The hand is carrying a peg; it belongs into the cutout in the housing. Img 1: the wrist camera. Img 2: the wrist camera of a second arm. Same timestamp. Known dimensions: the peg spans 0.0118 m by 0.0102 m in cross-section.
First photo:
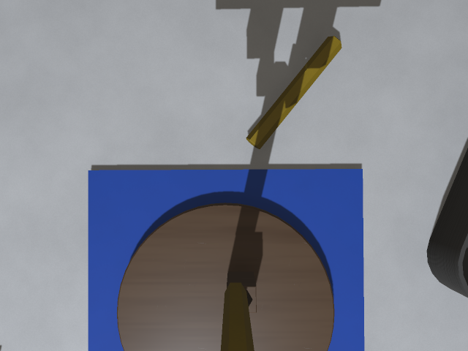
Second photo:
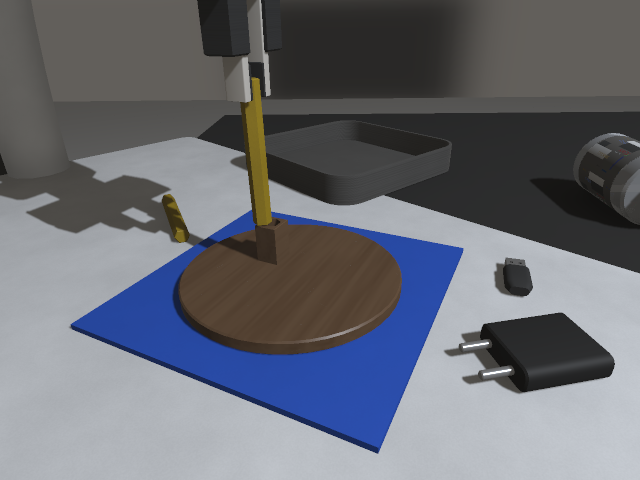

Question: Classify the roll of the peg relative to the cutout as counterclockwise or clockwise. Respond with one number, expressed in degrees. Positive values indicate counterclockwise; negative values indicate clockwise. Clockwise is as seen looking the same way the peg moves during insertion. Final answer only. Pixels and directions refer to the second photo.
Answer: 0
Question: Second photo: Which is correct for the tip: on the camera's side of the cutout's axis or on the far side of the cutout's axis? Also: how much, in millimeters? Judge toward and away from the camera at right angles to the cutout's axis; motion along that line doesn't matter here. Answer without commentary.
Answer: Camera's side, 0.2 mm
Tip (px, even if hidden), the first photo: [235, 291]
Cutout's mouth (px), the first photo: [241, 299]
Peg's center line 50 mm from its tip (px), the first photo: [237, 338]
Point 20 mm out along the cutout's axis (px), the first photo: [242, 316]
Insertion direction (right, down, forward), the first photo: [0.00, 0.01, 1.00]
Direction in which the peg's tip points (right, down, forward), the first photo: [-0.01, 0.03, 1.00]
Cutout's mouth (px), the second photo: [271, 222]
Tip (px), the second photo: [262, 222]
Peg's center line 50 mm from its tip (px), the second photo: [254, 144]
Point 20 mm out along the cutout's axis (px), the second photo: [269, 192]
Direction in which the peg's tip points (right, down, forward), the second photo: [0.03, 0.90, 0.44]
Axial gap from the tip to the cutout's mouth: 0.3 mm
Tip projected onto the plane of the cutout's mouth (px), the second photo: [262, 223]
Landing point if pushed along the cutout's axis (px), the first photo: [235, 291]
